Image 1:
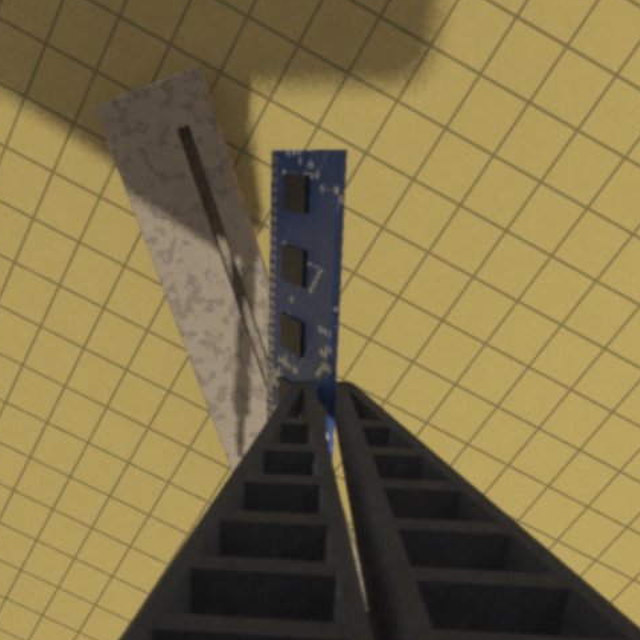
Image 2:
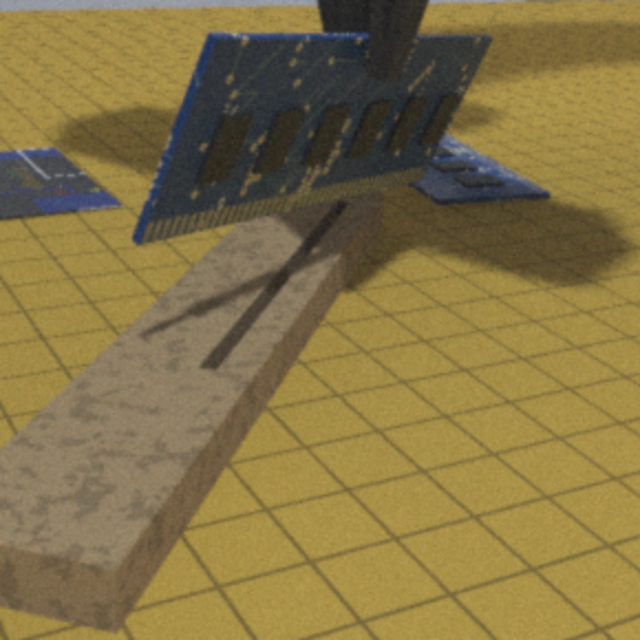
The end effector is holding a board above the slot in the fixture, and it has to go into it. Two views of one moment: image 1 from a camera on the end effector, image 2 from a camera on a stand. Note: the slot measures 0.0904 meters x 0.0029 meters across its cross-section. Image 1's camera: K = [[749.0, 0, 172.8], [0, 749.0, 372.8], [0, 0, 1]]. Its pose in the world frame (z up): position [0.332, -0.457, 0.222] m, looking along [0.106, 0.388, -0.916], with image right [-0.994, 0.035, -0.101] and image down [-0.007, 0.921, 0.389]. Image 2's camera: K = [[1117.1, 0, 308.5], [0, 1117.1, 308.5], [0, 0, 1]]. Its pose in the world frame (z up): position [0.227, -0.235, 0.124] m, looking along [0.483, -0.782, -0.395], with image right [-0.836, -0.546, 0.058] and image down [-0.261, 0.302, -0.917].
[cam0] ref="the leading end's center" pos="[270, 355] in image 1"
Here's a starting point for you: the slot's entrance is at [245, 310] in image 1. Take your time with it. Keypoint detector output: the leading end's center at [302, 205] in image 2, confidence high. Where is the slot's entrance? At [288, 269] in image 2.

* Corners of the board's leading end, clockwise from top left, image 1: [271, 161], [278, 160], [270, 522], [264, 523]
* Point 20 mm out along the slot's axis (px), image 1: [244, 338]
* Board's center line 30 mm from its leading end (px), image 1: [325, 394]
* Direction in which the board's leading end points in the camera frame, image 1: [-0.23, -0.27, 0.93]
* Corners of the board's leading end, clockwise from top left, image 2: [140, 238], [410, 178], [416, 182], [148, 244]
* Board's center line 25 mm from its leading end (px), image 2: [359, 78]
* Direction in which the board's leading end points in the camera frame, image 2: [-0.38, 0.81, 0.45]
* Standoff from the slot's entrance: 15.3 mm
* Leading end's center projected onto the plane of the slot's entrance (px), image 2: [298, 285]
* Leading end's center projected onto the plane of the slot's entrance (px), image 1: [269, 332]
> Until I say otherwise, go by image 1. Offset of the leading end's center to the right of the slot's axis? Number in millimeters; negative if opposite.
5.8
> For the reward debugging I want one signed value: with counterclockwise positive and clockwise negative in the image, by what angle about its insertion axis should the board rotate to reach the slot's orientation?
20°
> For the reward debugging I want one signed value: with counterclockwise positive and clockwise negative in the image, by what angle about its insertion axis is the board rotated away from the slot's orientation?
-20°
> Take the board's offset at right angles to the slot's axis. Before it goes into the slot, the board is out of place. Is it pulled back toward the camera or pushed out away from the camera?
Pushed out
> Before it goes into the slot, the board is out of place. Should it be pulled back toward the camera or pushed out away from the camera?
Pulled back
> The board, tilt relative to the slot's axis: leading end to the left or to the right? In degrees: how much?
Left, 19°
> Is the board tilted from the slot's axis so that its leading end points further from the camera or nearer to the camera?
Further
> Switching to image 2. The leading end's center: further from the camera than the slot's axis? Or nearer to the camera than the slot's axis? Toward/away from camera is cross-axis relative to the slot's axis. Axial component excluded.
Nearer
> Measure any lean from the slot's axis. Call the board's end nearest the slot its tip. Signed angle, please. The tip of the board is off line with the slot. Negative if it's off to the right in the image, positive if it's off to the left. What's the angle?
19°
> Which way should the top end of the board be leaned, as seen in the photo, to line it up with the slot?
Left
